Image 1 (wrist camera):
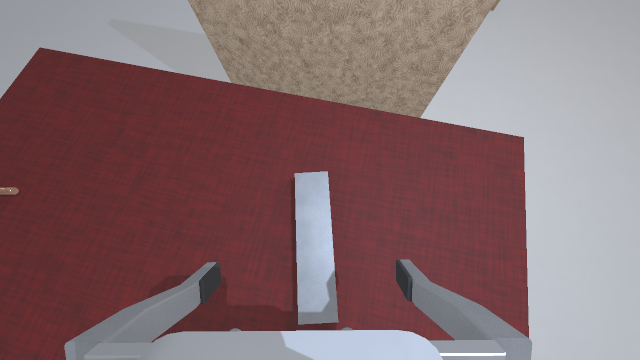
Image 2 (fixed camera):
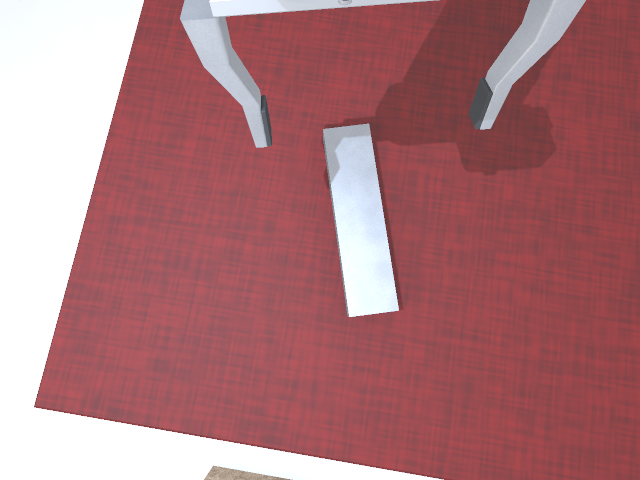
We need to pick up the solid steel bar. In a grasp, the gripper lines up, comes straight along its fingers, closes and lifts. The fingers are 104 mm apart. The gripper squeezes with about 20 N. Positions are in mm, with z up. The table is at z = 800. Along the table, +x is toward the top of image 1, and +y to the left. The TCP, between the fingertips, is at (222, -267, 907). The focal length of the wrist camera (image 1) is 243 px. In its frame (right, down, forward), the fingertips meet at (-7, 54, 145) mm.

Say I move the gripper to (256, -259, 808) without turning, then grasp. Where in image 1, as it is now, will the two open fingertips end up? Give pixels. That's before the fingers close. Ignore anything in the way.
(257, 233) and (358, 232)

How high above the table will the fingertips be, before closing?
8 mm

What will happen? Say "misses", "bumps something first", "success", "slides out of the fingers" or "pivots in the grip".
success
